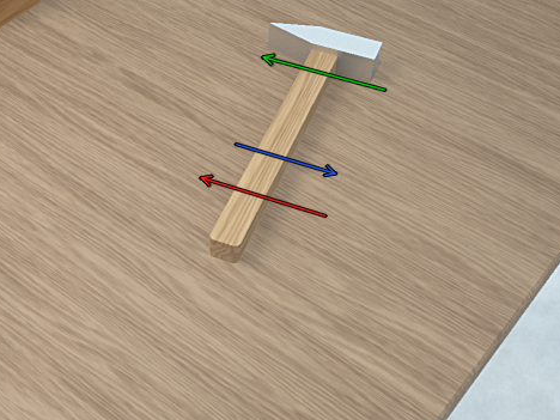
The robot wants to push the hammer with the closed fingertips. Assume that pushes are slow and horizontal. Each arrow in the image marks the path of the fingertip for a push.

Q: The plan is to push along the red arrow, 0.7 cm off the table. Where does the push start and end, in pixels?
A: From (325, 216) to (201, 177)

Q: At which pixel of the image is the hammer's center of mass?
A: (325, 63)

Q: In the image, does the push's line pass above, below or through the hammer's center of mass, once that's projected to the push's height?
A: Below it

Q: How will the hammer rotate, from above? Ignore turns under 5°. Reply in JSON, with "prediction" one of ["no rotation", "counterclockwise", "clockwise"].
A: {"prediction": "clockwise"}
